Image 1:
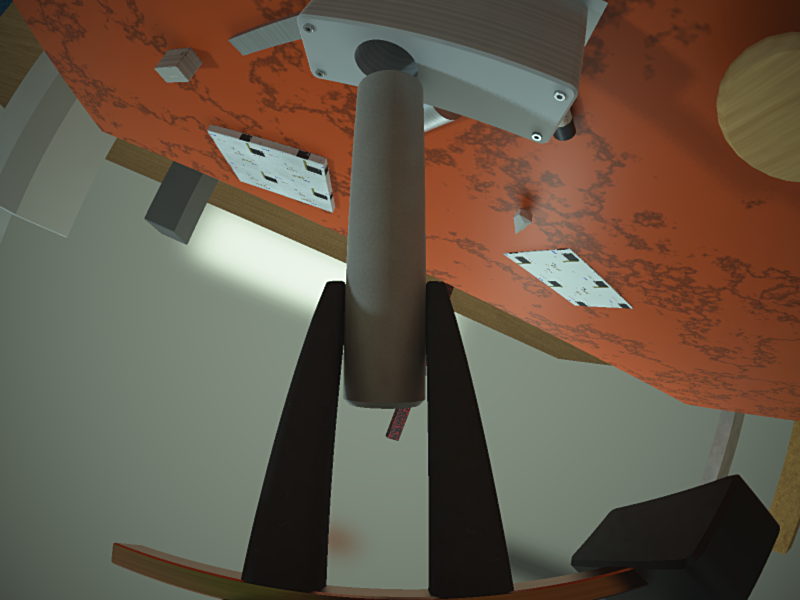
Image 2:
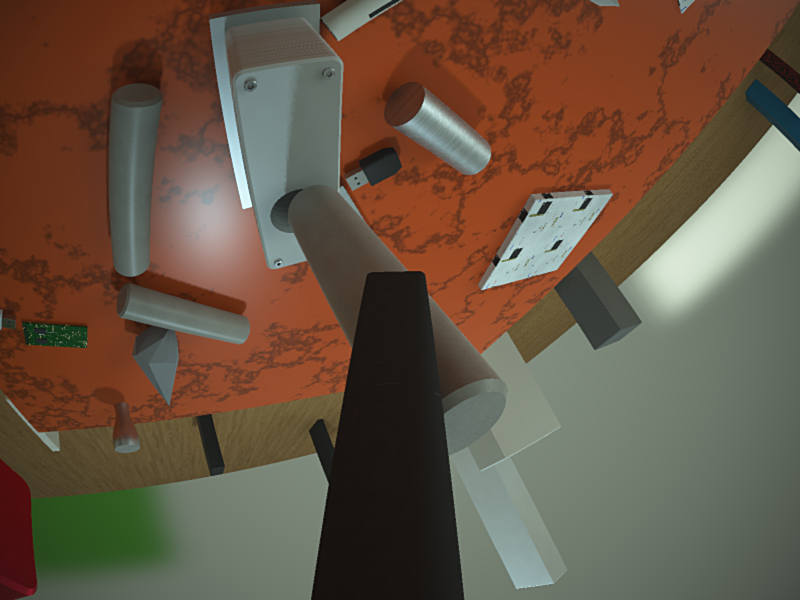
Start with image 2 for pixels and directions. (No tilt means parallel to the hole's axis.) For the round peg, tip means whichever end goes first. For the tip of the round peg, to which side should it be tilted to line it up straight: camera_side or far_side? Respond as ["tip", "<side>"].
["tip", "camera_side"]
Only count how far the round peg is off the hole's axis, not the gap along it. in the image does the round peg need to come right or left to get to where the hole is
left
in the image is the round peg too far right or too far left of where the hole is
too far right
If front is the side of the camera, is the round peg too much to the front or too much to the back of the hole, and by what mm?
Too much to the front, 2.6 mm.
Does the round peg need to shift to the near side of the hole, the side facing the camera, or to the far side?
far
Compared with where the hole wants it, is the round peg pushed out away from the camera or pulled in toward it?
Pulled in
